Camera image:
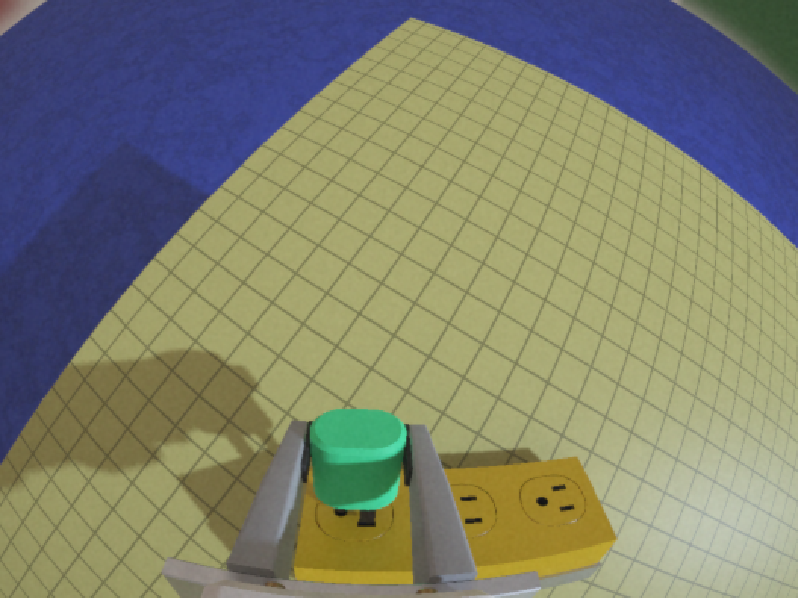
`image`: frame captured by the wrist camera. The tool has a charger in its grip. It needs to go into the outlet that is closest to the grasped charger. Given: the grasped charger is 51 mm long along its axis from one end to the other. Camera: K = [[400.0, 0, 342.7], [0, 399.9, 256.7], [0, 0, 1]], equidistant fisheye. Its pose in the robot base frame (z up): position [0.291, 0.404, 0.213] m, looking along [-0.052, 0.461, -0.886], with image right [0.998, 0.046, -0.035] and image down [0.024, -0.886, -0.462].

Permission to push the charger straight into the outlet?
Yes. It's lined up and straight, so slide it straight in.
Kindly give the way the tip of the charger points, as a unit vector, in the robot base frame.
[0.00, -0.68, -0.73]
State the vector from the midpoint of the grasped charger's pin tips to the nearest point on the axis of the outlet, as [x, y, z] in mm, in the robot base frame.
[-0.1, 0.0, 0.0]
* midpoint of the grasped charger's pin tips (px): [354, 509]
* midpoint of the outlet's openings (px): [354, 511]
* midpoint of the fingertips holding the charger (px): [358, 431]
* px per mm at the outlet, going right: 2.4
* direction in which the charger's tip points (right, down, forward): [-0.01, 0.94, 0.34]
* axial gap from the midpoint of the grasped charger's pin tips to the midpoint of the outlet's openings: 2.1 mm
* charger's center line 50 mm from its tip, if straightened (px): [358, 428]
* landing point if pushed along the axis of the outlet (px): [354, 511]
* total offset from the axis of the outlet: 0.1 mm
